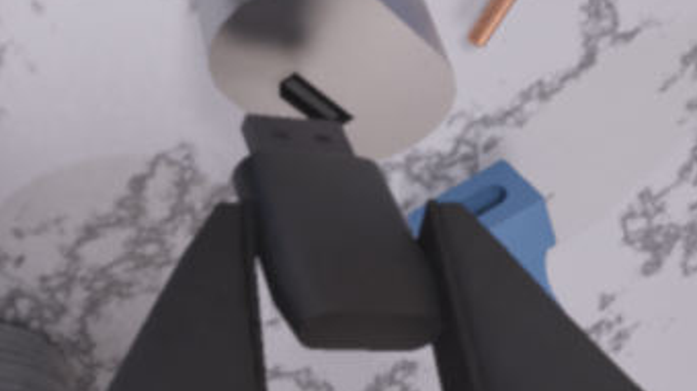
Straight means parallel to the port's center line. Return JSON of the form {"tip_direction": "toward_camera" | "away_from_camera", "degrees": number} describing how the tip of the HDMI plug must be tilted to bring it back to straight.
{"tip_direction": "toward_camera", "degrees": 3}
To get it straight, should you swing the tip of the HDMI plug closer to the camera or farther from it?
closer
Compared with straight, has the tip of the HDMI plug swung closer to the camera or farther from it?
farther
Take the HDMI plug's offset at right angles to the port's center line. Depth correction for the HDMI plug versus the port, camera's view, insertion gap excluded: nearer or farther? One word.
farther
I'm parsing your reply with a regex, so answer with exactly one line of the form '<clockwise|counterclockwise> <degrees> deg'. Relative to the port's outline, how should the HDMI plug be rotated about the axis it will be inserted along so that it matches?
clockwise 30 deg
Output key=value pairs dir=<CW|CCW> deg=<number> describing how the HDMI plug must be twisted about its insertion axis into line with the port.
dir=CW deg=30
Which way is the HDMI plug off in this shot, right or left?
It's off to the left.
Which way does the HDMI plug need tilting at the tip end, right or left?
Right
